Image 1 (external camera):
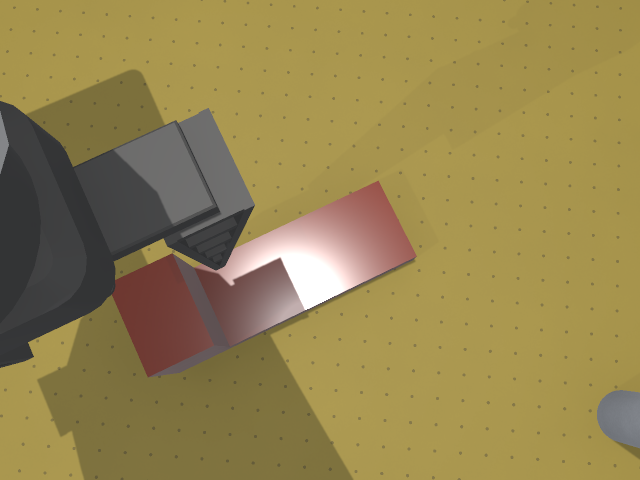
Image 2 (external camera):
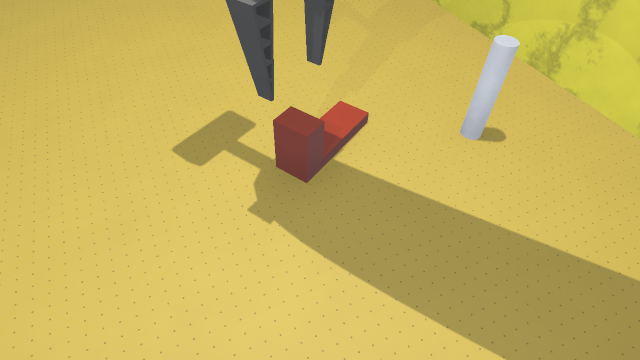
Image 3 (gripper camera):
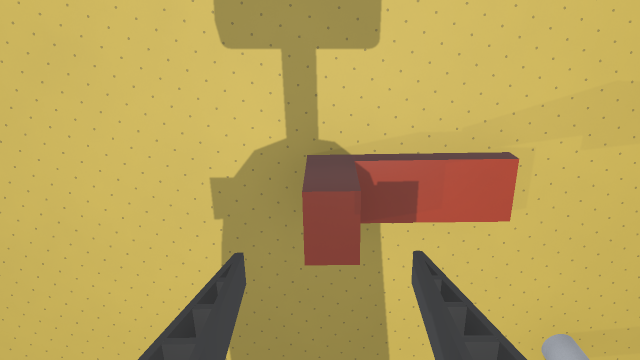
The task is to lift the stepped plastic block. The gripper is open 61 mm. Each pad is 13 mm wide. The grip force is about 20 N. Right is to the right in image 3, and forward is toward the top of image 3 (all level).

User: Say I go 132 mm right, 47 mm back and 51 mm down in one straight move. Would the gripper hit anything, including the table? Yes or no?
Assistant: No
